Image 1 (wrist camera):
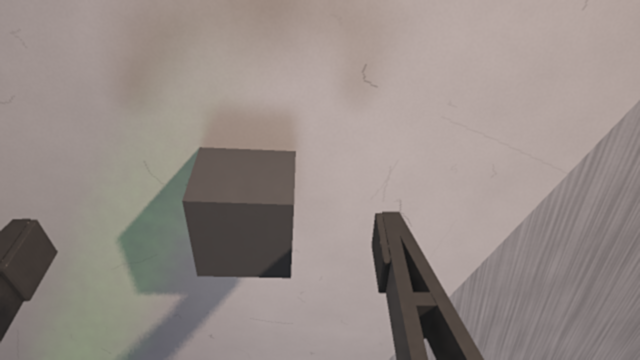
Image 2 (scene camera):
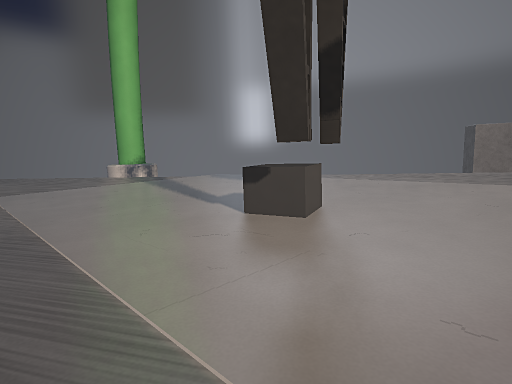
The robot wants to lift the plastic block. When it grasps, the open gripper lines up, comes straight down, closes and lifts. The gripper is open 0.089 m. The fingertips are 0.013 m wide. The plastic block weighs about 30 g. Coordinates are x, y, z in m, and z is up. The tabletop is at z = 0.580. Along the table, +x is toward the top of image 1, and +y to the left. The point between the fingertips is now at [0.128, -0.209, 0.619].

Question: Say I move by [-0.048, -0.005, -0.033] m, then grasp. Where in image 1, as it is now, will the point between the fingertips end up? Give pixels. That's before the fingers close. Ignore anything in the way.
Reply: [258, 250]

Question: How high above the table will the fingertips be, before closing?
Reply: 0.006 m

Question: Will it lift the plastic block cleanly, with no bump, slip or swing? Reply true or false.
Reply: false

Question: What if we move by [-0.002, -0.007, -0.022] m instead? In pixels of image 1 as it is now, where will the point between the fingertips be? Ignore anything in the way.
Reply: [246, 184]
